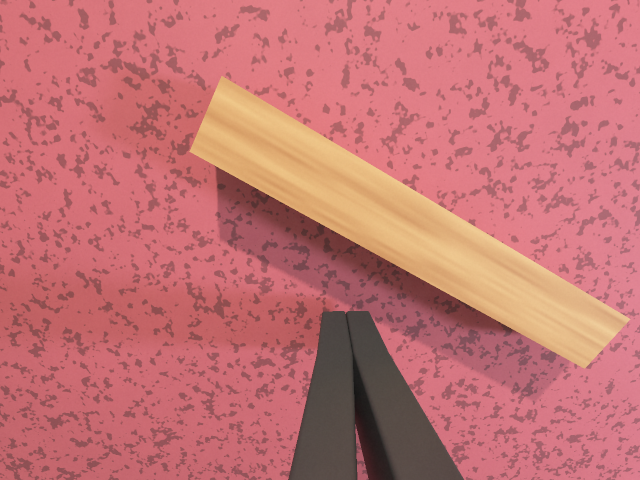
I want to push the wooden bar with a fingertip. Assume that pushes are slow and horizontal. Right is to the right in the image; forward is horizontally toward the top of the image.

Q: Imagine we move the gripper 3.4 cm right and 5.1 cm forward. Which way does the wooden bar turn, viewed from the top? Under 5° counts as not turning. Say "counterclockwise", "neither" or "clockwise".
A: counterclockwise

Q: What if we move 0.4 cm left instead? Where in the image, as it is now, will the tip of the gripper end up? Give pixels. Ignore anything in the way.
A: [335, 336]

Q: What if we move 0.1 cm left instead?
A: [343, 336]

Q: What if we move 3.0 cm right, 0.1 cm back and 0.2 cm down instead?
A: [417, 334]
